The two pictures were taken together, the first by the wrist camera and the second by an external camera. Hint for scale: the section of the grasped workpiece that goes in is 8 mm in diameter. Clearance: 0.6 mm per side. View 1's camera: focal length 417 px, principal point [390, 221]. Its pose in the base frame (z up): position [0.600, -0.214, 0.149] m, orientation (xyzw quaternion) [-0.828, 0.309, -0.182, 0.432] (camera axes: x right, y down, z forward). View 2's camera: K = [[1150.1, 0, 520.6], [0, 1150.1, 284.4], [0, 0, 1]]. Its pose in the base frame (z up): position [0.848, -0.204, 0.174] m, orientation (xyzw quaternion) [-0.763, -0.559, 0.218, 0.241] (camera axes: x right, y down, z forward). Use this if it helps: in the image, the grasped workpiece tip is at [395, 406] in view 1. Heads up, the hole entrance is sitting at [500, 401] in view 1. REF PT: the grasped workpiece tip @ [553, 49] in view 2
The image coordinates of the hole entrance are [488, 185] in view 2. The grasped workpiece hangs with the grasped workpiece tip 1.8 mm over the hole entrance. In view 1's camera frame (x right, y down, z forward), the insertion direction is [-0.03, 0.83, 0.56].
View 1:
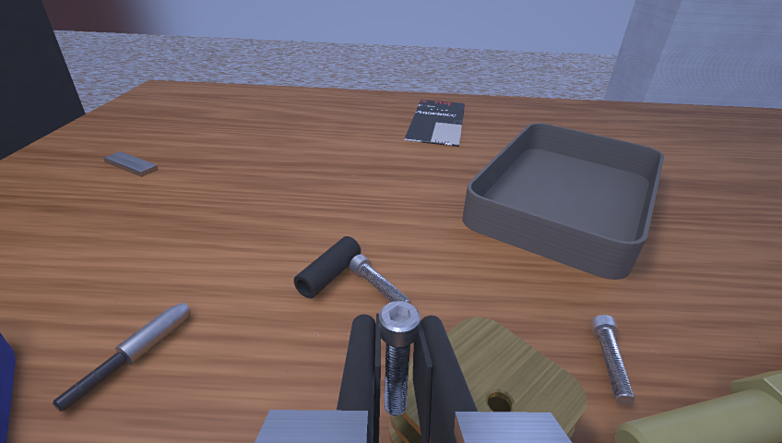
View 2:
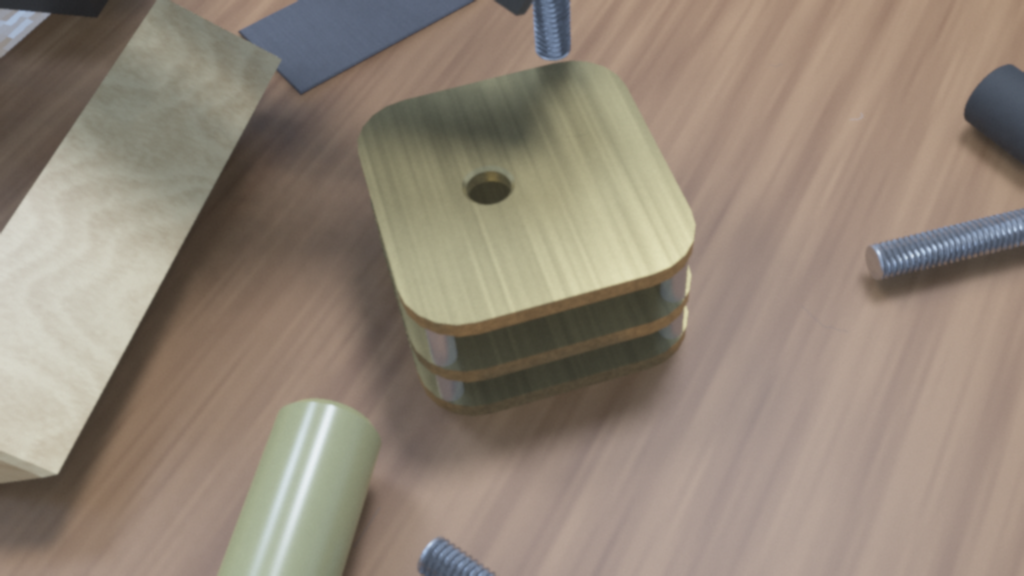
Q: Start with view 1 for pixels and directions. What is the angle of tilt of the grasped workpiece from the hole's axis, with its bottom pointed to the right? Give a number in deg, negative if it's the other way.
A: 1

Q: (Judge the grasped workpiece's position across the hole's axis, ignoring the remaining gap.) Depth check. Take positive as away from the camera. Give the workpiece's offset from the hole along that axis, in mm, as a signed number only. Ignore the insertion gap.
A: -14.7

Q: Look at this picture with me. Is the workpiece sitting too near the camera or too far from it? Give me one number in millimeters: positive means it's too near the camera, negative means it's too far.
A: +14.7 mm

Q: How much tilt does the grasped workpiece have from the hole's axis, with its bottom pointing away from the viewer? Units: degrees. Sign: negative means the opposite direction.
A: 0
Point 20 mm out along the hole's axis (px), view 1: [510, 367]
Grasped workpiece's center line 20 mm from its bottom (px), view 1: [396, 371]
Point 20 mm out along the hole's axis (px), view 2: [479, 111]
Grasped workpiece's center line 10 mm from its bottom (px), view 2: [551, 12]
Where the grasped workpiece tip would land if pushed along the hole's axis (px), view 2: [553, 56]
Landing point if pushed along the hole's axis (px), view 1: [395, 409]

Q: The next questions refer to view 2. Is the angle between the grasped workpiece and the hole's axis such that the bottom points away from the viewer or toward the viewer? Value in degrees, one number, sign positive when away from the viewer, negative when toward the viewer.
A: 0

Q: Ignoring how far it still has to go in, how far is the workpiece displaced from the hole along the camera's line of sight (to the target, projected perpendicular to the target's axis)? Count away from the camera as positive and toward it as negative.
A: +36.2 mm

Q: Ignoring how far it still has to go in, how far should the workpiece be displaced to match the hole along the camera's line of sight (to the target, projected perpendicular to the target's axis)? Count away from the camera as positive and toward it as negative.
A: -36.2 mm
